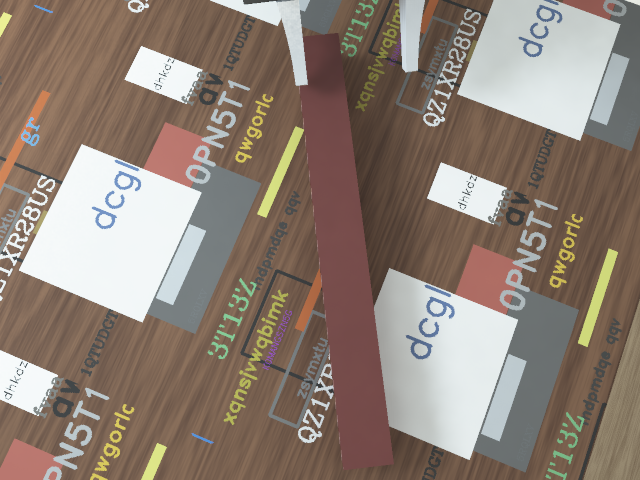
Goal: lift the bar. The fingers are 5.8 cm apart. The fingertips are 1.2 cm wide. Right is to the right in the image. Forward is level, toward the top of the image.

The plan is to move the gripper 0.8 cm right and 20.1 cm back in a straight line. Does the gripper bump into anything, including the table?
No
